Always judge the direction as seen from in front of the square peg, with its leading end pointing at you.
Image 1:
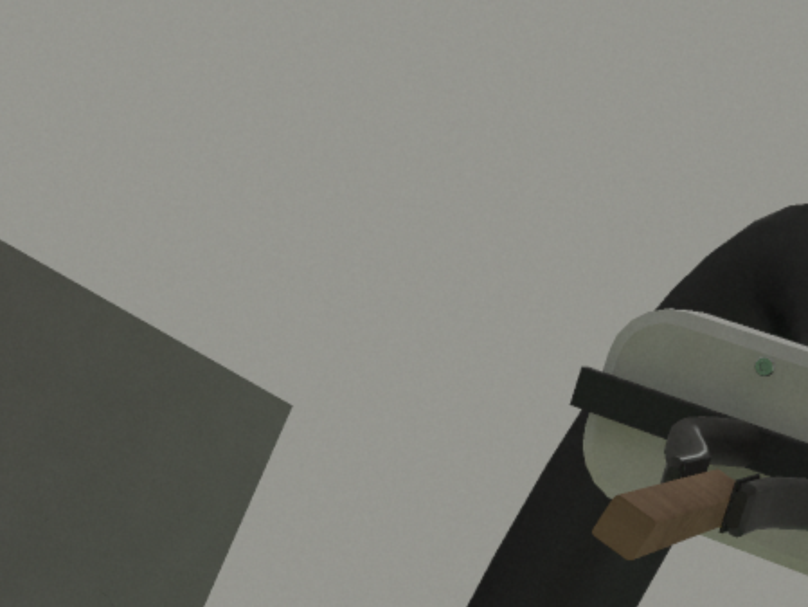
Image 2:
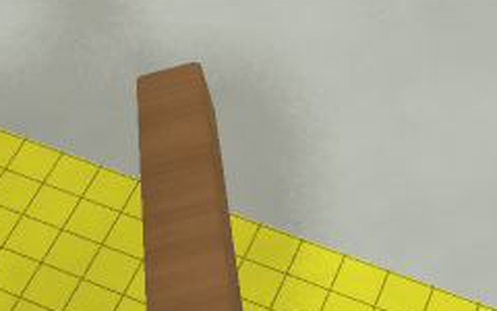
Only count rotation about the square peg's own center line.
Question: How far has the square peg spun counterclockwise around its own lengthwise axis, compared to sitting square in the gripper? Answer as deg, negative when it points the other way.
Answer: -15

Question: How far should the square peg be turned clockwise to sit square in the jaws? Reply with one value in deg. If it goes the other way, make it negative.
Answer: -15
